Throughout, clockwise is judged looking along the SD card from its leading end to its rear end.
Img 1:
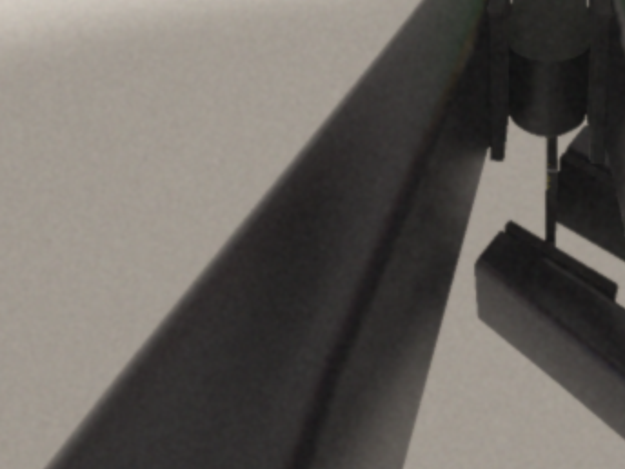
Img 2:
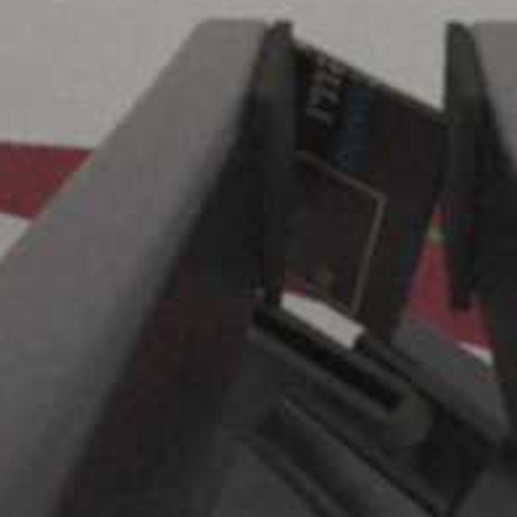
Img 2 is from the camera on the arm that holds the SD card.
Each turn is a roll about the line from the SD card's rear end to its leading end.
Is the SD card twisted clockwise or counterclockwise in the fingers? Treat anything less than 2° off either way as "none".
Counterclockwise
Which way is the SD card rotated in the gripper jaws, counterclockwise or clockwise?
Counterclockwise
